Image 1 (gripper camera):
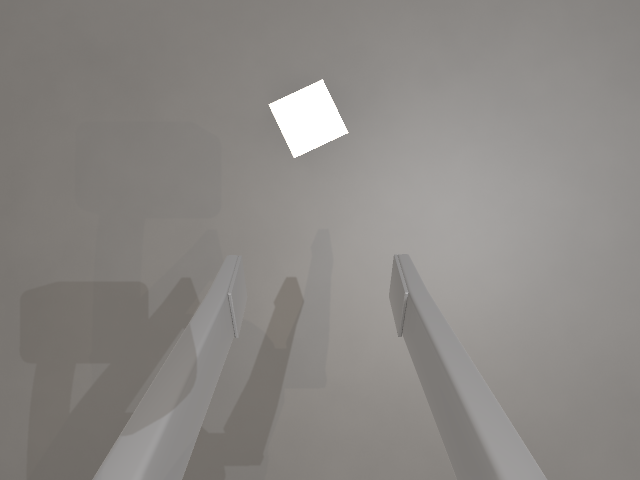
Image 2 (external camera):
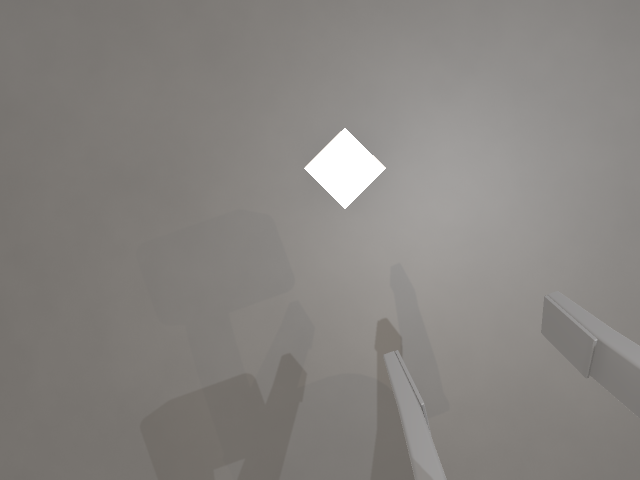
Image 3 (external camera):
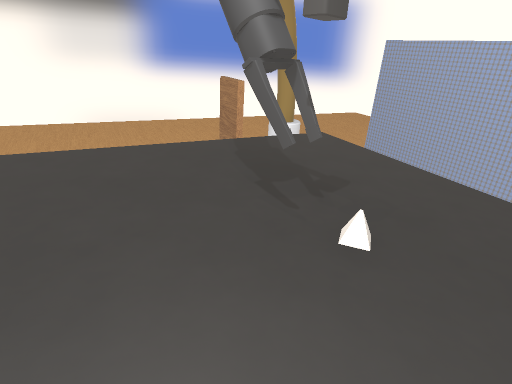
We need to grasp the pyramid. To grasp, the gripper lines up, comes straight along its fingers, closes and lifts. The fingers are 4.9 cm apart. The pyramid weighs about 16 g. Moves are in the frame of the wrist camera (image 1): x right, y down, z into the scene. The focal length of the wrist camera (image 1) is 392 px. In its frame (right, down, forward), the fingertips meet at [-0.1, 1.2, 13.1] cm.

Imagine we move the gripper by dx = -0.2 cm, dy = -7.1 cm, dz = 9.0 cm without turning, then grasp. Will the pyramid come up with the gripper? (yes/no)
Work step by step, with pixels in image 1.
Open fingertips: [271, 135] and [358, 135]
Their height above the table: 1.0 cm
Way in: clear.
The fingers overlap it by 0.9 cm from their tips.
They meet a corner or a slope.
That's too steep for friction to hold.
Answer: no

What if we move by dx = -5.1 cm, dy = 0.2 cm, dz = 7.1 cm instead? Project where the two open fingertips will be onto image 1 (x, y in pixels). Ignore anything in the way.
[173, 268] and [268, 267]

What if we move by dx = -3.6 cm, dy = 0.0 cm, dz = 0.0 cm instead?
[138, 276] and [285, 276]

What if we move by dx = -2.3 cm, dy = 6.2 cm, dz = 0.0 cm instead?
[175, 463] and [321, 462]

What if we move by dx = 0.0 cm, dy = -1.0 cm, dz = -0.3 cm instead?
[243, 246] and [392, 245]

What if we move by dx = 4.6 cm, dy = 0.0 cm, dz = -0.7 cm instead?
[385, 278] and [539, 278]

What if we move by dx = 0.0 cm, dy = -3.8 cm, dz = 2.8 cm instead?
[258, 175] and [378, 175]

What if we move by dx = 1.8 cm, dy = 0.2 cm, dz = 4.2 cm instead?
[302, 273] and [413, 272]
